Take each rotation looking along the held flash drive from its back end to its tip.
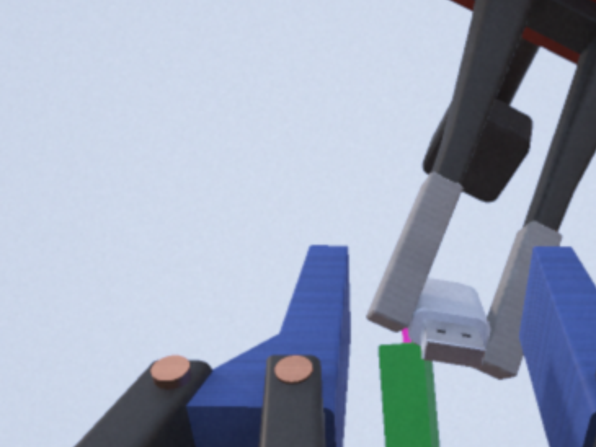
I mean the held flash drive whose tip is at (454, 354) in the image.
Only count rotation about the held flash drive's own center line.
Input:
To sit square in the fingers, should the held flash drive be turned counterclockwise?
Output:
yes
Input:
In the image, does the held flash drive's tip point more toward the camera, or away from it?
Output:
toward
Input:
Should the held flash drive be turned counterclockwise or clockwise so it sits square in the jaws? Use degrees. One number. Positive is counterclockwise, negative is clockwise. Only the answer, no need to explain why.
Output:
16
